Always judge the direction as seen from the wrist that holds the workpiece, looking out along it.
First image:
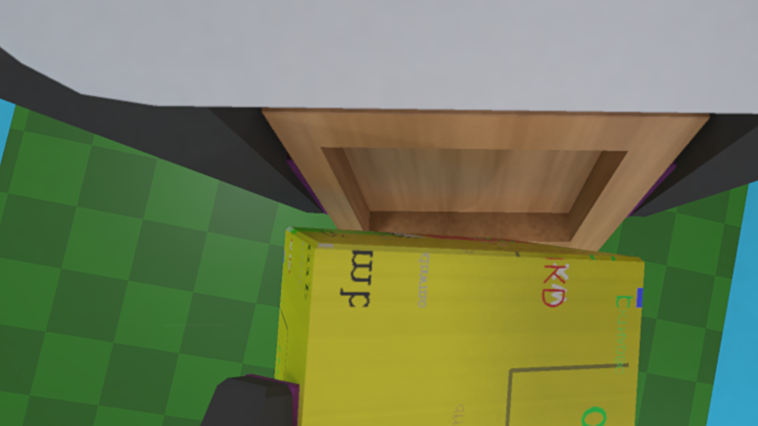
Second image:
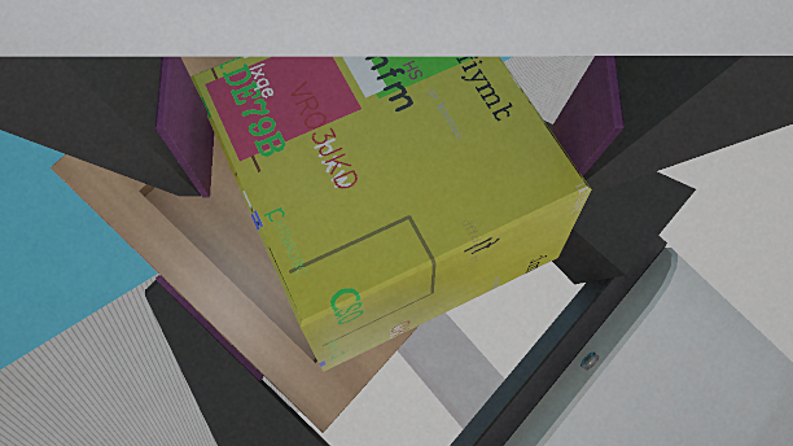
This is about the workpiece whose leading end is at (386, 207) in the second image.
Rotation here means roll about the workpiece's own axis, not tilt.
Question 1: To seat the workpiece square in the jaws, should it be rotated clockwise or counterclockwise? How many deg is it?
clockwise, 25°
